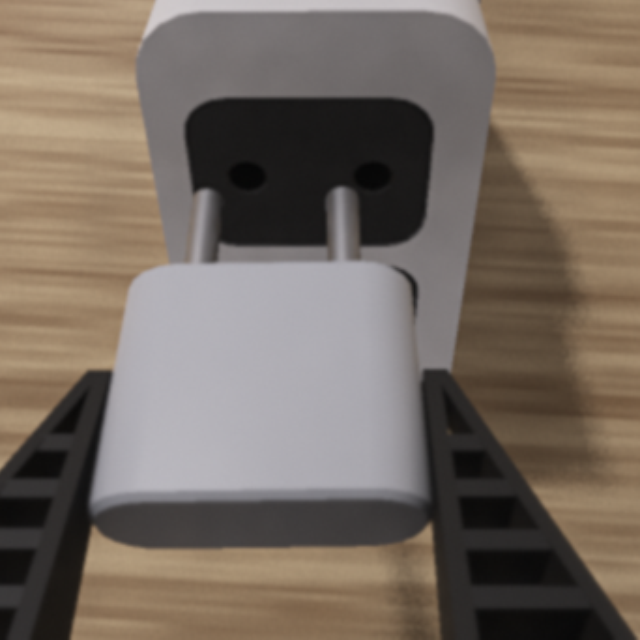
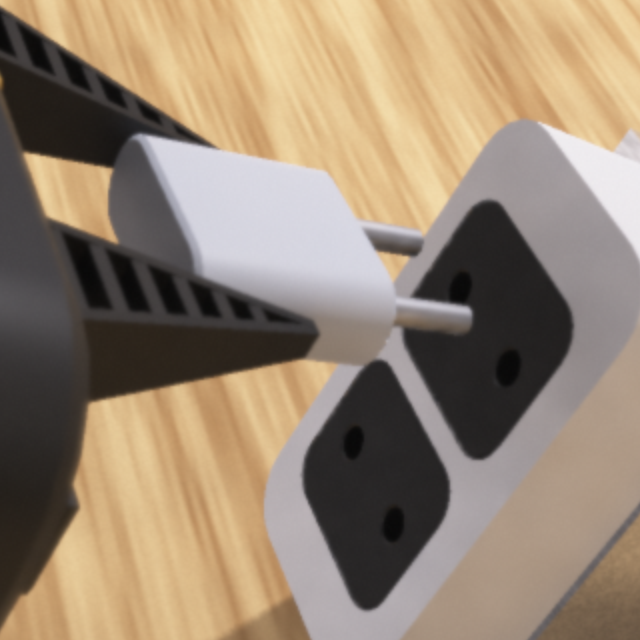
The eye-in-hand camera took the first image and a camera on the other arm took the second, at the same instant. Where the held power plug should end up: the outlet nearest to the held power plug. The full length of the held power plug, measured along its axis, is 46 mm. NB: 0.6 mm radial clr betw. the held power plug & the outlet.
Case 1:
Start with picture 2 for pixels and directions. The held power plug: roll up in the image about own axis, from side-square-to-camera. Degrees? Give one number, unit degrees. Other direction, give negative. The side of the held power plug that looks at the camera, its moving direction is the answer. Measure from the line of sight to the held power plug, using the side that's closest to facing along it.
-33
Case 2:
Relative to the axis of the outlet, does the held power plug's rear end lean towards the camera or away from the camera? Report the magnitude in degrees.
3 degrees away
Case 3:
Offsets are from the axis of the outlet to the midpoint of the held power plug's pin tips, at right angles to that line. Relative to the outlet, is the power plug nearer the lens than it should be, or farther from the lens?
Farther
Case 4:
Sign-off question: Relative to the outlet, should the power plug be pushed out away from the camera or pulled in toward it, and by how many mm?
In toward the camera, 2.6 mm
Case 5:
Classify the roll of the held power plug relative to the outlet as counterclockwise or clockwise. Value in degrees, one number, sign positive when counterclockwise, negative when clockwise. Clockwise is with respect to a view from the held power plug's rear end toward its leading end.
1
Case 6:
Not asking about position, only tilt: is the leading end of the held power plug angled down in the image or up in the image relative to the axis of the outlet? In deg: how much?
6 degrees up
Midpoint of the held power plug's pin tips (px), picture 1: [275, 196]
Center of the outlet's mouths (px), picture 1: [310, 178]
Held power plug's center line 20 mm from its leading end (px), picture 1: [270, 314]
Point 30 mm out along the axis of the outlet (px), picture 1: [305, 332]
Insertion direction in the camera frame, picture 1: [0.01, -0.65, 0.76]
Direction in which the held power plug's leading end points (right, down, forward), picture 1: [-0.01, -0.73, 0.68]
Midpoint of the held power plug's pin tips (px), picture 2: [441, 281]
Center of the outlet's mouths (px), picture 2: [481, 327]
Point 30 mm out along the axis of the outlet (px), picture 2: [317, 281]
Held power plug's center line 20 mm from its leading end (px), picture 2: [324, 263]
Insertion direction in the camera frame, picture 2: [0.72, 0.17, 0.67]
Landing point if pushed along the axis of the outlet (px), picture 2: [480, 293]
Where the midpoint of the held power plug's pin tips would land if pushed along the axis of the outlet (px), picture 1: [278, 162]
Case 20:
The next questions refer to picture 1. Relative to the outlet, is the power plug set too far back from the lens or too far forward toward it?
Too far forward toward the lens, 2.7 mm.
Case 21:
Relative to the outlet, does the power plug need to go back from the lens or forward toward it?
Back from the lens, 2.7 mm.
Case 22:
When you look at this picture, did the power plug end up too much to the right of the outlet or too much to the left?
left
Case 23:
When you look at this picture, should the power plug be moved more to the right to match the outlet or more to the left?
right
